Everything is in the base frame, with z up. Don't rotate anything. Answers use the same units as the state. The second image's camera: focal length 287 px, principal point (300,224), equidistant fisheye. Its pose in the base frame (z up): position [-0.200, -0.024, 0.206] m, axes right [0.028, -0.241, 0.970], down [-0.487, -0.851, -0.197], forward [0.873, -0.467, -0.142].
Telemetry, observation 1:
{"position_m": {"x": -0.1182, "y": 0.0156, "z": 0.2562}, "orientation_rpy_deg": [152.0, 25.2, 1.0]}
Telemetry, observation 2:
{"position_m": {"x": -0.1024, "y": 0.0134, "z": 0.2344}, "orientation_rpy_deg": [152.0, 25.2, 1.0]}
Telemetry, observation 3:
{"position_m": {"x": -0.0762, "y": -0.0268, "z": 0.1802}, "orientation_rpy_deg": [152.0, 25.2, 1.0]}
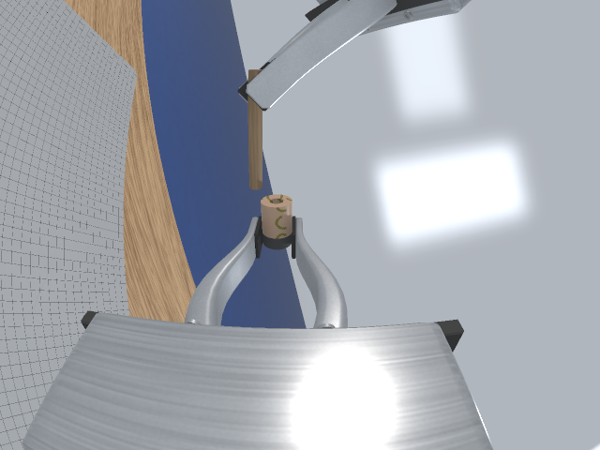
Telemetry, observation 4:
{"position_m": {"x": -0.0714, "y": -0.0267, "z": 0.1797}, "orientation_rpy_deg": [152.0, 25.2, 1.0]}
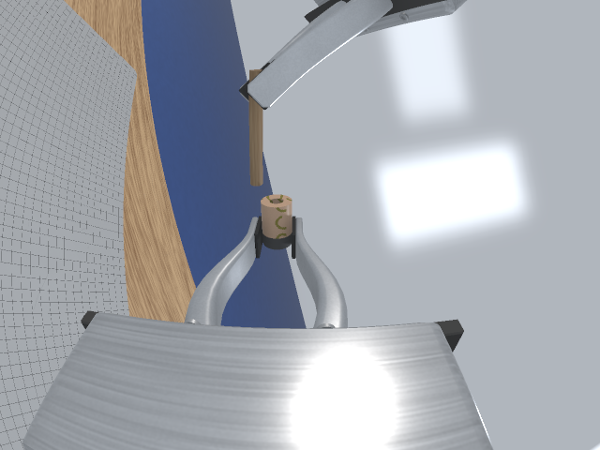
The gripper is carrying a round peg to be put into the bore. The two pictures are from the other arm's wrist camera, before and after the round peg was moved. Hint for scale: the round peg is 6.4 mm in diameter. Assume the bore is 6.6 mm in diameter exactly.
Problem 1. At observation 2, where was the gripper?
{"x": -0.1024, "y": 0.0134, "z": 0.2344}
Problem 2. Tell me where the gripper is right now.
{"x": -0.0714, "y": -0.0267, "z": 0.1797}
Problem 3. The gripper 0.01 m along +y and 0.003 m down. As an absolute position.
{"x": -0.0714, "y": -0.0167, "z": 0.1767}
